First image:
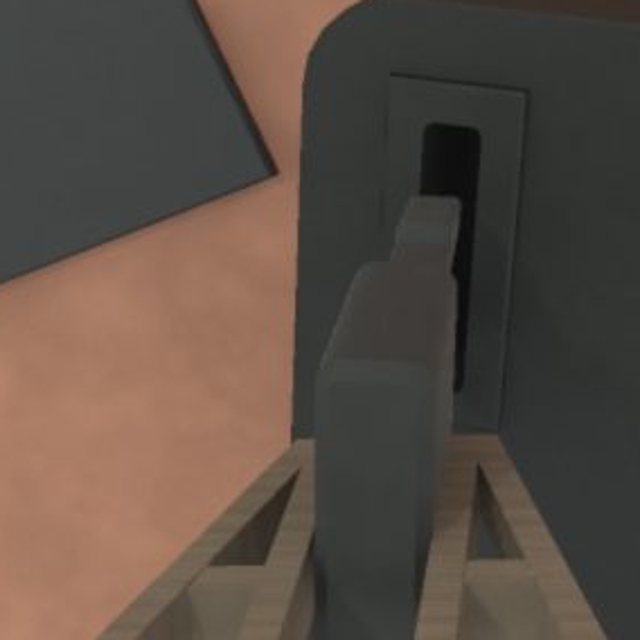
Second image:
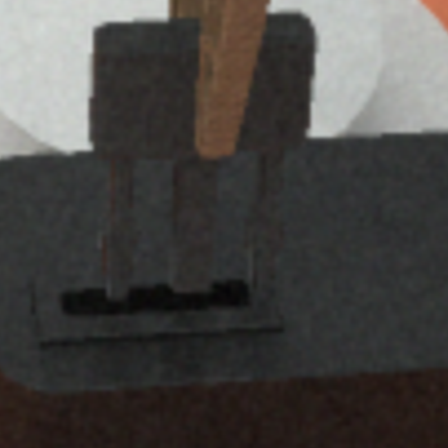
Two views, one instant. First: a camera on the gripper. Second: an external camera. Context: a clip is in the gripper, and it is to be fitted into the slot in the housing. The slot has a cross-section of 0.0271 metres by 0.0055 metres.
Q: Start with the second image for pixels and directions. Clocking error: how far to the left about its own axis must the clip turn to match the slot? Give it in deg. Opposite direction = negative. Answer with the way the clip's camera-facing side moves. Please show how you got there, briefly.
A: Across its tip, its midline runs from [106, 290] to [269, 278]
Matched to the slot, that would run from [105, 289] to [269, 280]
So it's rolled about 2° to the right
Answer: 2
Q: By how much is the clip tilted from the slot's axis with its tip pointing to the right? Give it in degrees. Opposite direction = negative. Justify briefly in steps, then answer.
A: Tip at [188, 284]
20 mm back along its center line: [195, 169]
If it were straight, that would be at [197, 181]
The difference has a component of 2.6 px to the left
At about 7.22 px/mm, that's 2.6 / 7.22 = 0.4 mm
Its back end leans asin(0.4 / 20) = 1° that way, so its tip points to the right
Answer: 1
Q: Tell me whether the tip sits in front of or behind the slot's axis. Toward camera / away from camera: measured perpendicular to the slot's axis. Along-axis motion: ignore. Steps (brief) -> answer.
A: The second image: tip at [188, 284], slot at [155, 298]
The first image: tip at [431, 315], slot at [443, 261]
Let g be the gap along the axis, d the offset away from the second image's camera, and s the offset to the right in the second image
s ≈ 4.4 mm
In the second image it looks 2.4 mm out along the axis: 0.71 g + 0.7 d = 2.4
In the first image it looks 1.7 mm across the axis (right is positive): 0.97 d + 0.25 s = 1.7
Solving: g = 2.8 mm, d = 0.6 mm
Answer: Behind
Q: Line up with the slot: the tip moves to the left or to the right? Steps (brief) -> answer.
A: Tip at [188, 284], slot at [155, 298]
Gap along the axis ≈ 2.7 mm
Pushed straight in, it lands at [186, 298]
Its miss has a component of 31.0 px to the right
Scale that way ≈ 7.04 px/mm
Offset = 31.0 / 7.04 = 4.4 mm
Answer: Left
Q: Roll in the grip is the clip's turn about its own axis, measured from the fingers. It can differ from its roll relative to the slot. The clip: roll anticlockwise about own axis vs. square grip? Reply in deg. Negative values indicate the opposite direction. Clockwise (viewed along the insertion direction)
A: -5
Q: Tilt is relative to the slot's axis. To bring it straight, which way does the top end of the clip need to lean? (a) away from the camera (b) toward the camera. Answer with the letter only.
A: b
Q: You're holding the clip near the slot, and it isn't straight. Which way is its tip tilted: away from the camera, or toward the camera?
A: toward
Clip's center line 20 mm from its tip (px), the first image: [408, 412]
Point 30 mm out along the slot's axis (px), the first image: [358, 395]
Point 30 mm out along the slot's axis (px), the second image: [168, 142]
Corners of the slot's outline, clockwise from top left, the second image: [58, 290], [246, 279], [252, 306], [63, 318]
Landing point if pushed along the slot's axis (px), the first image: [437, 304]
